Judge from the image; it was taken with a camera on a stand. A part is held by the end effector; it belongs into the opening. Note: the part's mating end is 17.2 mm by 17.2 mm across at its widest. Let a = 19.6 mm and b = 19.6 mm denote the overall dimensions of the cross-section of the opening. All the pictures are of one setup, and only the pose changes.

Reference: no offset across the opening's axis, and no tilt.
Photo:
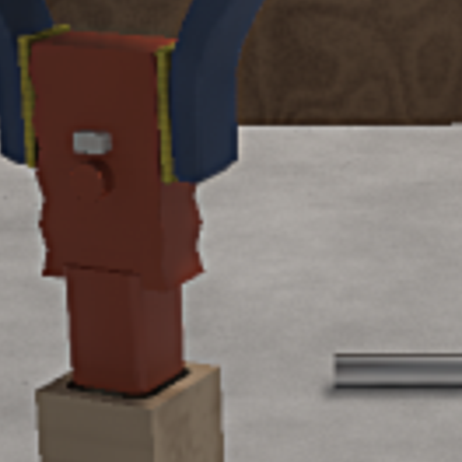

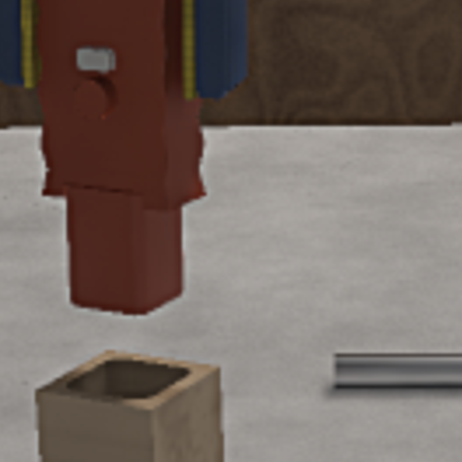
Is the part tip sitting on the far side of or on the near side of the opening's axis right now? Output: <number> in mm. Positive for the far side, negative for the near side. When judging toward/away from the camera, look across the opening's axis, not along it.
0.8
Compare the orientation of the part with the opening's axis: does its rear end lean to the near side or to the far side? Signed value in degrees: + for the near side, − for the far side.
0
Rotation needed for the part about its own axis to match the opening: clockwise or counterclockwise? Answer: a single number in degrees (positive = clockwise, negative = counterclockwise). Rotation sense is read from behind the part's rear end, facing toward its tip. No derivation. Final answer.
1
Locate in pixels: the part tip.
[127, 299]
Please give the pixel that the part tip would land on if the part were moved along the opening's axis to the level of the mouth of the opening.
[131, 376]

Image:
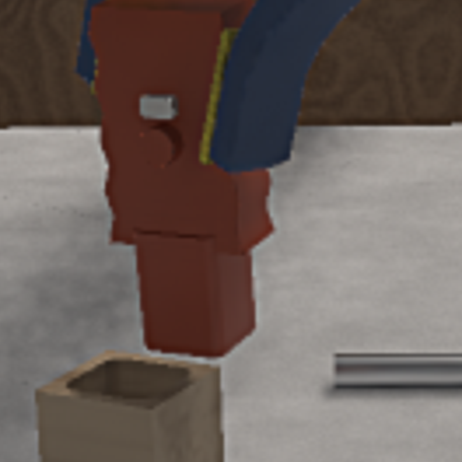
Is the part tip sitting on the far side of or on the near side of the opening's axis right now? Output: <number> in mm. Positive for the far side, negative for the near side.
-5.9
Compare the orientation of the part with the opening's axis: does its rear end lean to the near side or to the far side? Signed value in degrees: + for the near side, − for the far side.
3
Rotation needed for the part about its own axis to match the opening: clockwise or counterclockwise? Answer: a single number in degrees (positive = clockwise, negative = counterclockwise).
3
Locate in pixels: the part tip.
[201, 338]
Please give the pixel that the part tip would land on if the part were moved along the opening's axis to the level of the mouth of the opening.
[203, 385]
